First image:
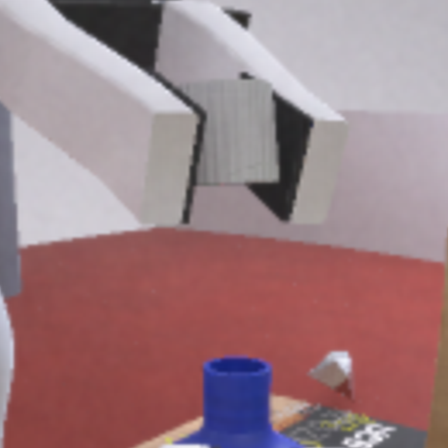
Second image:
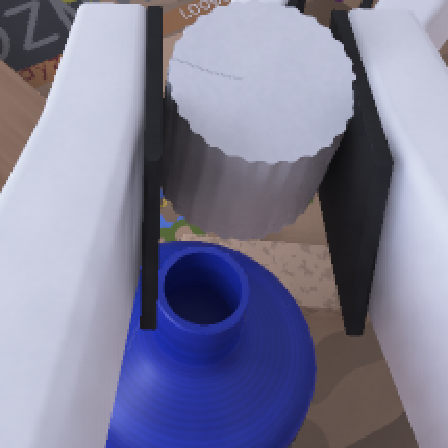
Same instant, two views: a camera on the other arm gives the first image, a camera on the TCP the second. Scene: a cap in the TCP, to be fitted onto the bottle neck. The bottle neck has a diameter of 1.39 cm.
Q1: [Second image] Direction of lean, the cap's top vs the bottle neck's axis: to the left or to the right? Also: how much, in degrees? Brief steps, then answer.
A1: Lower end at [236, 163]
10 mm back along its center line: [249, 122]
If it were straight, that would be at [246, 114]
The difference has a component of 4.5 px to the right
At about 9.3 px/mm, that's 4.5 / 9.3 = 0.5 mm
Its top leans asin(0.5 / 10) = 3° that way, so its lower end points to the left
So: Right, 3°
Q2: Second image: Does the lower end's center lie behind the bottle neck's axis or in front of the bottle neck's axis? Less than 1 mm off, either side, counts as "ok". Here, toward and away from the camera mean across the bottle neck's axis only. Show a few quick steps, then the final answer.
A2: The second image: lower end at [236, 163], bottle neck at [202, 288]
The first image: lower end at [229, 183], bottle neck at [237, 365]
Let g be the gap along the axis, d the offset away from the second image's camera, and s the offset to the right in the second image
s ≈ 1.1 mm
In the second image it looks 14.7 mm out along the axis: 0.44 g + 0.9 d - 0.01 s = 14.7
In the first image it looks 35.1 mm out along the axis: 0.96 g - 0.27 d - 0.07 s = 35.1
Solving: g = 36.3 mm, d = -1.4 mm
So: In front
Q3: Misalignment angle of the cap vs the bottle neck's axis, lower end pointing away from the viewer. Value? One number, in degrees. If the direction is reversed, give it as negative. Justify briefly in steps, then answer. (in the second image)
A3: Lower end at [236, 163]
10 mm back along its center line: [249, 122]
If it were straight, that would be at [246, 114]
The difference has a component of 6.4 px toward the viewer
At about 7.58 px/mm, that's 6.4 / 7.58 = 0.8 mm
Its top leans asin(0.8 / 10) = 5° that way, so its lower end points away from the viewer
So: 5
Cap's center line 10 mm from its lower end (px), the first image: [224, 132]
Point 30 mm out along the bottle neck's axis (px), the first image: [236, 216]
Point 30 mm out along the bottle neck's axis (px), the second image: [223, 180]
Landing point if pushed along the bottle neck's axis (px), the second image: [209, 297]
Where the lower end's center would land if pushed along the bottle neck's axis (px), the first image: [230, 364]
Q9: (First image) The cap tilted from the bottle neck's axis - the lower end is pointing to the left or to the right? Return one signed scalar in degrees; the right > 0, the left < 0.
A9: 4
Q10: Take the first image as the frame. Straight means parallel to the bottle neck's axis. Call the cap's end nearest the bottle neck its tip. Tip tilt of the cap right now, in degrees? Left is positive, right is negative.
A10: -4°
